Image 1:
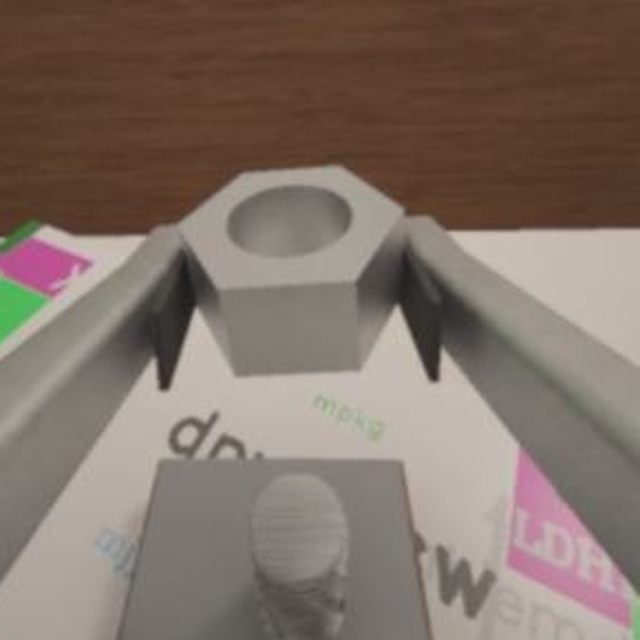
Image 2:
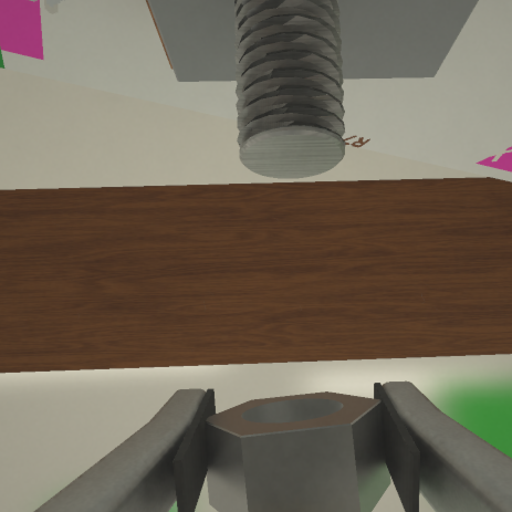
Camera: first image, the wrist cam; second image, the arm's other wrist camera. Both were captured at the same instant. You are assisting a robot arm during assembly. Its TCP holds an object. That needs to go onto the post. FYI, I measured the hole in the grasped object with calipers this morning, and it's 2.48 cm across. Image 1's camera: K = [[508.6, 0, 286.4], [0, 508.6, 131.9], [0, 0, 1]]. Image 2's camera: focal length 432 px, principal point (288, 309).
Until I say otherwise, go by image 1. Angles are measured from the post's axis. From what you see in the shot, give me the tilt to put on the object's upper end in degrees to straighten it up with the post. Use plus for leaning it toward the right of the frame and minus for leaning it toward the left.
4°
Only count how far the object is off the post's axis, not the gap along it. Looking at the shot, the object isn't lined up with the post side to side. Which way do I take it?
Left
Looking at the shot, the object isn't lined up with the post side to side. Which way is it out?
Right
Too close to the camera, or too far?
Too far.
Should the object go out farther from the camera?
No
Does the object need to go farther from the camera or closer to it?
Closer to the camera, by 15.9 mm.
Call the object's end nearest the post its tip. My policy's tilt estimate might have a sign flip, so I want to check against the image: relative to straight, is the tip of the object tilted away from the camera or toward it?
The tip is tilted toward the camera.
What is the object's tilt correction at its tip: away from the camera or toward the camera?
The tip needs 4° away from the camera.
